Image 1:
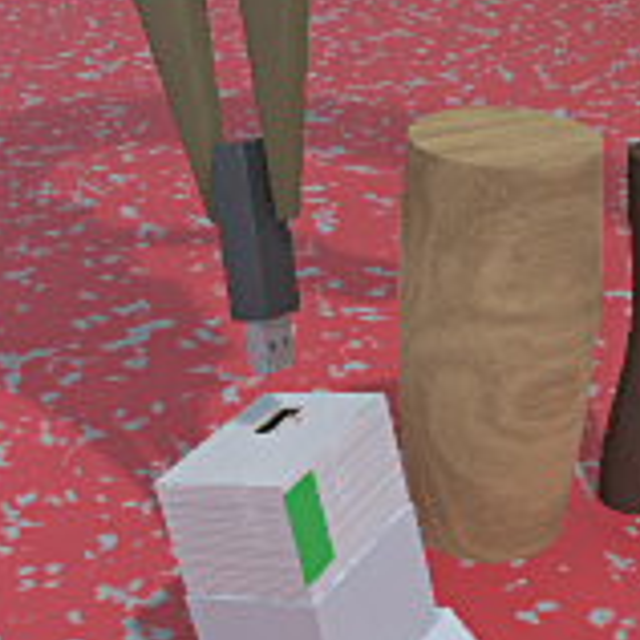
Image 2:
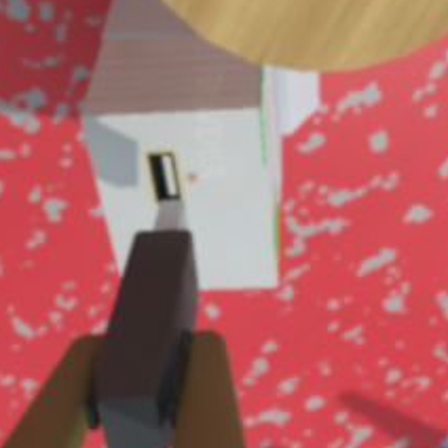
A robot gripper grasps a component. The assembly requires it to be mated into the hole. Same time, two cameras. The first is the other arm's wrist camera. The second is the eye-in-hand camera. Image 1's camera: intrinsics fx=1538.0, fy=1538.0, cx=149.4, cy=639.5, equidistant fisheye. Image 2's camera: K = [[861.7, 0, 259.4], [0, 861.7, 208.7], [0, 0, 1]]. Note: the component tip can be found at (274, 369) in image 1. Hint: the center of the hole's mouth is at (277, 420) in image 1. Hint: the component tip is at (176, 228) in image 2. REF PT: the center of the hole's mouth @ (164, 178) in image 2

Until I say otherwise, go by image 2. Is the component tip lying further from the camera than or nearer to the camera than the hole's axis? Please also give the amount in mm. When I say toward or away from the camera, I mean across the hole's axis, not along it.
Further, 0.2 mm

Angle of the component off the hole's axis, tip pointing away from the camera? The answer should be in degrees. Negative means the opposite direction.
11

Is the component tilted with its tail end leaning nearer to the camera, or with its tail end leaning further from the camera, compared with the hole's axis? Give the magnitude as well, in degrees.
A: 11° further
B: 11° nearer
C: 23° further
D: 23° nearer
B

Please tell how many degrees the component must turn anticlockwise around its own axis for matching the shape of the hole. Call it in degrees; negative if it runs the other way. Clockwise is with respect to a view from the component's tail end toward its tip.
0

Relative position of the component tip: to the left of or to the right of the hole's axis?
Right

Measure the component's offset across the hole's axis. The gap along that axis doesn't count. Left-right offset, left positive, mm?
-3.5 mm

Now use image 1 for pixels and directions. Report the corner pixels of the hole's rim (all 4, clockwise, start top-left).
(254, 432), (282, 409), (301, 409), (273, 432)

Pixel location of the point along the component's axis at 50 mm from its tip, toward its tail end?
(242, 144)

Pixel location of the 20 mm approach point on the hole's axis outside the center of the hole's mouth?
(256, 339)

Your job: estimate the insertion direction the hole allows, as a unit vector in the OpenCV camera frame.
[0.27, 0.85, 0.46]

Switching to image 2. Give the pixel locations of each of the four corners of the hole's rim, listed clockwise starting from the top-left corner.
(146, 153), (173, 152), (182, 202), (156, 203)

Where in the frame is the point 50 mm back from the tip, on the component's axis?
(132, 426)

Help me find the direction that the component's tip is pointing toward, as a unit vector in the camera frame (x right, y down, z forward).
[0.03, -0.50, 0.86]

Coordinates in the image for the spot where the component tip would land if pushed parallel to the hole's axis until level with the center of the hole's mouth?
(182, 181)

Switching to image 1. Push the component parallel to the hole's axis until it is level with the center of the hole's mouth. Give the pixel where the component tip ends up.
(288, 422)
